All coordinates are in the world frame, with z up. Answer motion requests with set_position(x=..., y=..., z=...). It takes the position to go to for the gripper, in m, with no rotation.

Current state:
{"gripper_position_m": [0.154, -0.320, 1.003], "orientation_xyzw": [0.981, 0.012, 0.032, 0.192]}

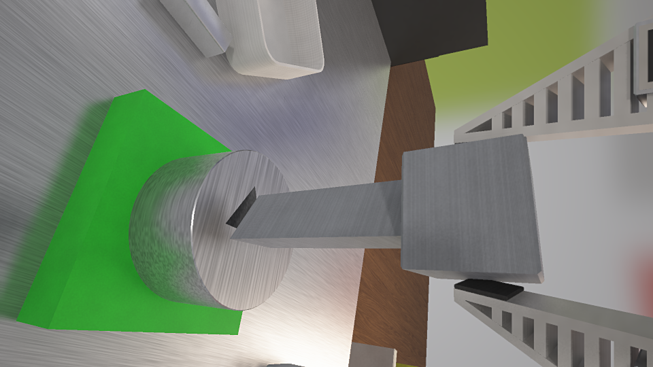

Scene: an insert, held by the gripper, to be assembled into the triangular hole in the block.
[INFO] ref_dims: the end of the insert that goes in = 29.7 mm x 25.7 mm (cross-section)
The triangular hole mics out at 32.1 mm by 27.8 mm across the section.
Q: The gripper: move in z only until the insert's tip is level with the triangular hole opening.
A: set_position(x=0.154, y=-0.320, z=0.990)
